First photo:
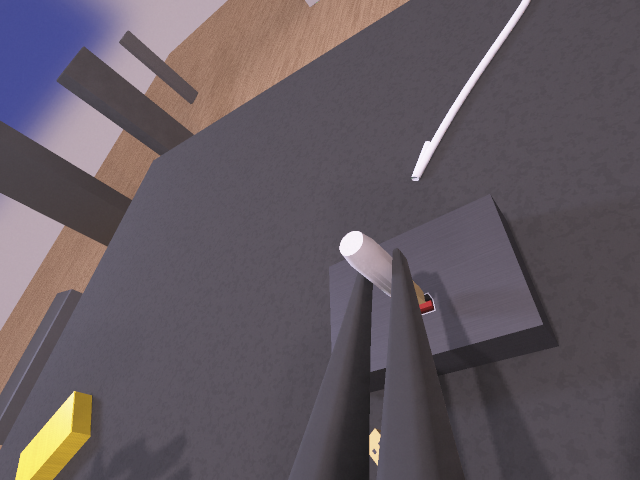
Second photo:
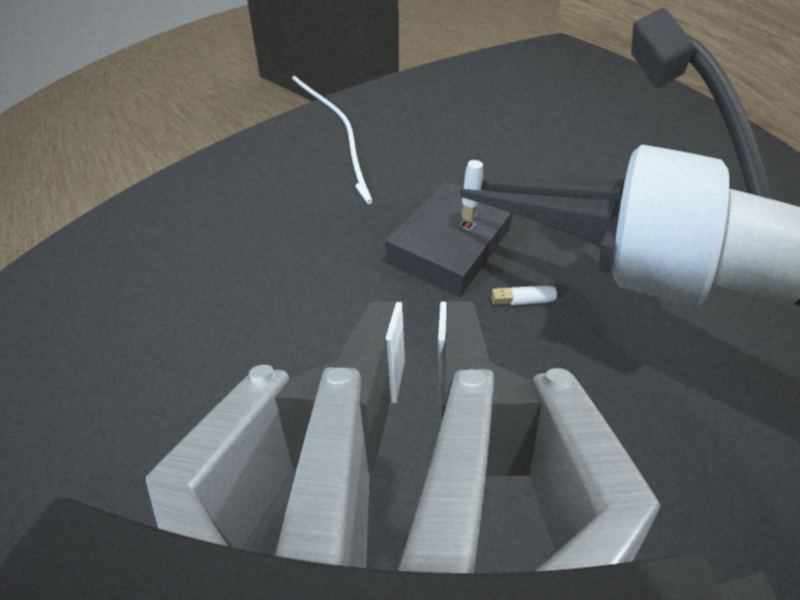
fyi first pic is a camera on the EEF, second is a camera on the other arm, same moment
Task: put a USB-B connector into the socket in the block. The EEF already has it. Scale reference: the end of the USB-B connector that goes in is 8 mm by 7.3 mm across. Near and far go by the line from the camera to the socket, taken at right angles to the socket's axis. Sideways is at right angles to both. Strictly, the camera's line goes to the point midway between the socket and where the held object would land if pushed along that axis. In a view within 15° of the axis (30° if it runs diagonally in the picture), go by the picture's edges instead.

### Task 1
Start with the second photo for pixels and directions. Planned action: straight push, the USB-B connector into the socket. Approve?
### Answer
Yes. It's lined up and straight, so push it straight in.
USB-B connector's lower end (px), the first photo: (414, 297)
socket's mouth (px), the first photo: (422, 304)
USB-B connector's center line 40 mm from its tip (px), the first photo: (354, 246)
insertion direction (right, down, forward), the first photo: [0.62, 0.49, 0.62]
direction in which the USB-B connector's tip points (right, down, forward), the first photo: [0.61, 0.49, 0.62]
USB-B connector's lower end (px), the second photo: (468, 216)
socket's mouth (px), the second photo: (467, 224)
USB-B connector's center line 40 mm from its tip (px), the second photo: (475, 166)
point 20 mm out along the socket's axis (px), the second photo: (470, 201)
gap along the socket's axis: 7 mm
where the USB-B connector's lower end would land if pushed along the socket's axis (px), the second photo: (467, 224)
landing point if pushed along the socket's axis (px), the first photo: (422, 304)
